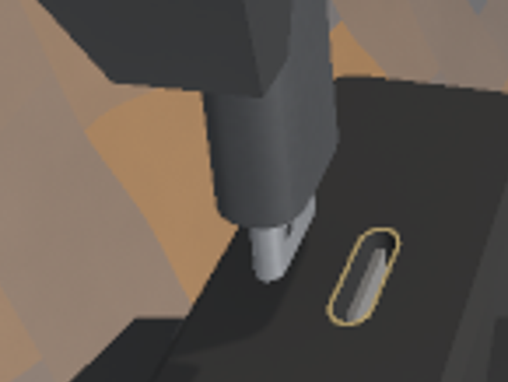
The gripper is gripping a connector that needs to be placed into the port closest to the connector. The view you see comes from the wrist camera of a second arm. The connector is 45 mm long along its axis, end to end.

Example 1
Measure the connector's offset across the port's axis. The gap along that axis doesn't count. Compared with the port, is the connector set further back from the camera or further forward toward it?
Further back
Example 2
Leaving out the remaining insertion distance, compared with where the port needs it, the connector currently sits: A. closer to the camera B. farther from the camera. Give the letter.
B
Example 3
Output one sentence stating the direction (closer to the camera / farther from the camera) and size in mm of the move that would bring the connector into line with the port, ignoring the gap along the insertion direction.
Move it 2.8 mm closer to the camera.
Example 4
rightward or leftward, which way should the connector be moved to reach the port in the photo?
rightward
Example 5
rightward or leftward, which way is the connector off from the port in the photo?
leftward
